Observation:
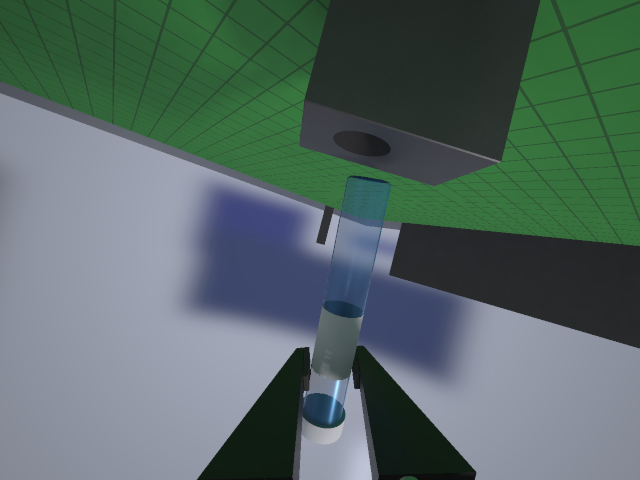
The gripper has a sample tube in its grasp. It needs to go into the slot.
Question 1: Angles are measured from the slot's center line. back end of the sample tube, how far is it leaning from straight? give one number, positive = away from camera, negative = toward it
+10.1°
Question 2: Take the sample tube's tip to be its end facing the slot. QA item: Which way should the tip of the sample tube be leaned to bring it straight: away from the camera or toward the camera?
The tip should be leaned 10.1° away from the camera.
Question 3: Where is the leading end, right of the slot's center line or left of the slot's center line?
right
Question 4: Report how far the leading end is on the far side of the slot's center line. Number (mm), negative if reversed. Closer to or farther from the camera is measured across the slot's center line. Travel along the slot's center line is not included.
+16
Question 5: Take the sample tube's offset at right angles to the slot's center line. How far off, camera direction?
16 mm too far from the camera.
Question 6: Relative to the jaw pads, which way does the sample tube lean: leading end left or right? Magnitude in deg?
right, 12.9 deg
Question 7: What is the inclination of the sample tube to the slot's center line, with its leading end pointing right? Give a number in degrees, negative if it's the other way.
-3.1
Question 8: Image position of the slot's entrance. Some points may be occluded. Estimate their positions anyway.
[361, 144]
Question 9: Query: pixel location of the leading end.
[369, 179]
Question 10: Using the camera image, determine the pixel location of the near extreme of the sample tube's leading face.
[370, 177]
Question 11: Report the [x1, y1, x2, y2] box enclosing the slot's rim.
[333, 130, 390, 156]
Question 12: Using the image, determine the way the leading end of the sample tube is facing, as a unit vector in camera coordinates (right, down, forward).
[0.18, -0.97, -0.14]
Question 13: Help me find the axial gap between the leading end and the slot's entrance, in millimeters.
6 mm
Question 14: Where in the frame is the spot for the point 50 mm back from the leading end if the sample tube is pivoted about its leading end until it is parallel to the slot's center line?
[335, 311]
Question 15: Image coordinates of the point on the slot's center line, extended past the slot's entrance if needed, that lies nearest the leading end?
[357, 162]
